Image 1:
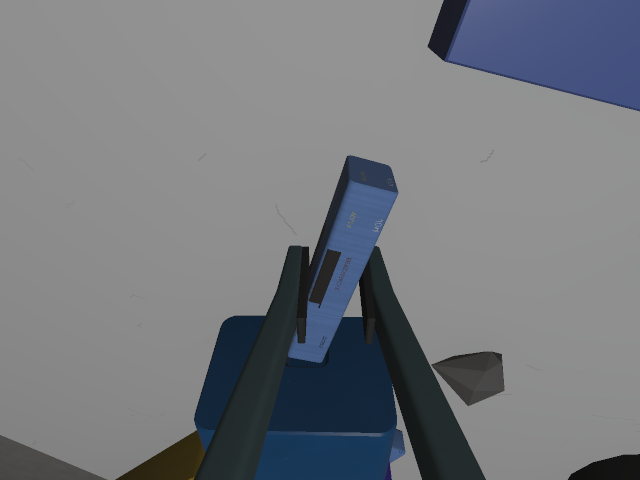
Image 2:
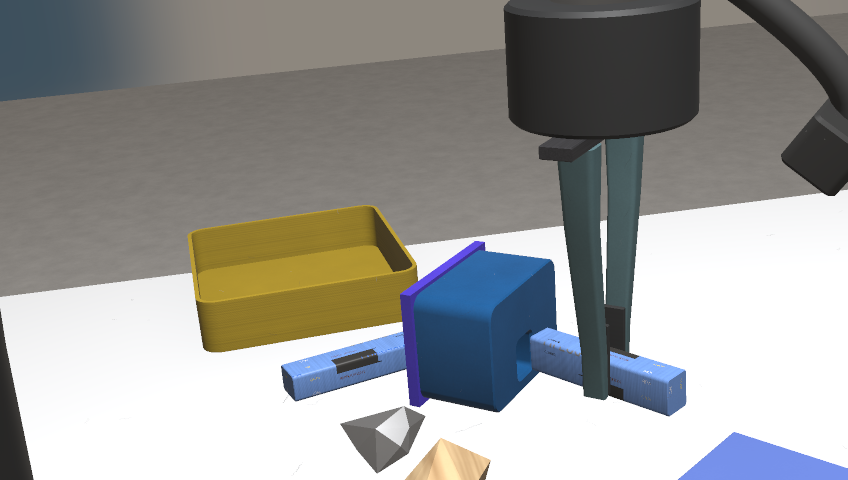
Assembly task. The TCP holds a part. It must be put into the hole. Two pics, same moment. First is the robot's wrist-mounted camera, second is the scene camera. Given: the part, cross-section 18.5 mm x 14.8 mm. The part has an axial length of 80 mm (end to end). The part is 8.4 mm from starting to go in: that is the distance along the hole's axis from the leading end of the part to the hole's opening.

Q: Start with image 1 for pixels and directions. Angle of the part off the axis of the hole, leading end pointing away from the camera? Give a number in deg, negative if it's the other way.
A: 2
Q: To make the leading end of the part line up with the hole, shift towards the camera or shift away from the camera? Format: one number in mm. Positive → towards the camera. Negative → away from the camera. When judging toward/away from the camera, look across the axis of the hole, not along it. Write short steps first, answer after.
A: Image 1: leading end at x=305, y=341, hole at x=306, y=344
Image 2: leading end at x=539, y=348, hole at x=525, y=355
Let g be the gap along the axis, d the offset away from image 1's camera, and s the offset to the right in image 1
s ≈ -0.4 mm
In image 1 it looks 1.2 mm out along the axis: 0.63 g + 0.77 d = 1.2
In image 2 it looks 6.7 mm out along the axis: 0.92 g + 0.22 d - 0.34 s = 6.7
Solving: g = 8.4 mm, d = -5.3 mm
So: -5.3
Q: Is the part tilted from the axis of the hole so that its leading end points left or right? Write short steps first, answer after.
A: Leading end at x=305, y=341
50 mm back along its center line: x=341, y=249
If it were straight, that would be at x=302, y=244
The difference has a component of 39.0 px right
At about 2.95 px/mm, that's 39.0 / 2.95 = 13.2 mm
Its tail end leans asin(13.2 / 50) = 15° that way, so its leading end points left
So: left
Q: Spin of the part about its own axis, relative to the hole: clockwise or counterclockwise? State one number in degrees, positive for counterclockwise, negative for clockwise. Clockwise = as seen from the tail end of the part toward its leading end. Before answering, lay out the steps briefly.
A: Across its leading end, its midline runs from x=288, y=338 to x=322, y=345
Matched to the hole, that would run from x=288, y=338 to x=322, y=345
So it's rolled about 0°
So: 0
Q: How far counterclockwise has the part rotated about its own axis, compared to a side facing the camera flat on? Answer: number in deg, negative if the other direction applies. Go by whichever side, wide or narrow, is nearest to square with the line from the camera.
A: 15
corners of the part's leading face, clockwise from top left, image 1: x=289, y=321, x=323, y=327, x=322, y=364, x=286, y=357
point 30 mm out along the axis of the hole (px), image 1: x=305, y=294
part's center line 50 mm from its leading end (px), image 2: x=622, y=375
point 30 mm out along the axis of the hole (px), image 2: x=580, y=365
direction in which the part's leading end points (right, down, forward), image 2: [-0.70, -0.18, 0.70]
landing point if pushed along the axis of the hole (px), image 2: x=524, y=345
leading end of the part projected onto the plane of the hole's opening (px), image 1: x=306, y=355
